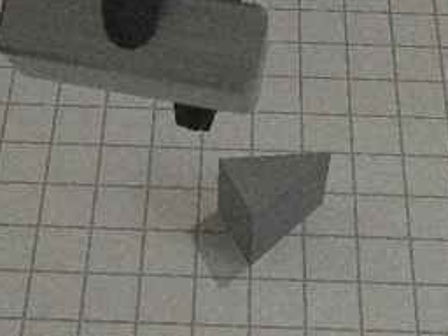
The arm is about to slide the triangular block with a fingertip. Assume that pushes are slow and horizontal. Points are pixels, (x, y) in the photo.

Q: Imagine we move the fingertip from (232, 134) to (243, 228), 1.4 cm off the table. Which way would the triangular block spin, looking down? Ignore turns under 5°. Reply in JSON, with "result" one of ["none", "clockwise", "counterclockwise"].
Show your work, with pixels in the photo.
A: In the photo, it goes mostly down.
The center of mass is at (265, 201). Projected to the push's height, it's at (264, 211).
The push's line passes left of the center of mass.
Pushing down, left of the center of mass, turns it counterclockwise.
Answer: {"result": "counterclockwise"}
